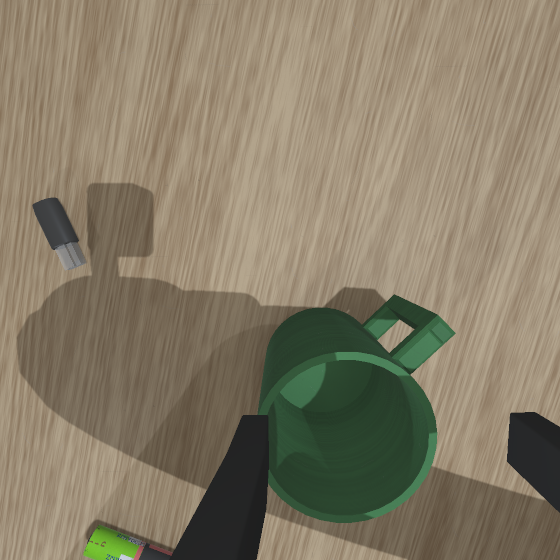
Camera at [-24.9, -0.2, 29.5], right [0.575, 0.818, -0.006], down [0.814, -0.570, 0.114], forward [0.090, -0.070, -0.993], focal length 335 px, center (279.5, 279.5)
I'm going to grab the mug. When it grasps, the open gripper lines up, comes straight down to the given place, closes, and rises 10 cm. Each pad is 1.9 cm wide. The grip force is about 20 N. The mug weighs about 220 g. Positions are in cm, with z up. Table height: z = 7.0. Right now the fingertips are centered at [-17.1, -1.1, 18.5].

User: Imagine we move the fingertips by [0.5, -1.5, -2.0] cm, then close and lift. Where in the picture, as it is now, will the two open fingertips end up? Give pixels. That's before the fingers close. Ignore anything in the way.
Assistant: [247, 440] and [450, 438]

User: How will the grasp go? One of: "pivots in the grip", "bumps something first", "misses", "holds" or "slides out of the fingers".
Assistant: misses

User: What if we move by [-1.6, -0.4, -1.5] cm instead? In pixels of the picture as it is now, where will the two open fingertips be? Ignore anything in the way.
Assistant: [238, 392] and [453, 389]

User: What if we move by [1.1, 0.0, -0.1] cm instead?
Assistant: [286, 462] and [522, 460]

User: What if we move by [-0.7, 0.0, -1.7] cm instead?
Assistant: [260, 400] and [469, 398]

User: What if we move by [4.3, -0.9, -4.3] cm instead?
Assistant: [308, 464] and [478, 463]
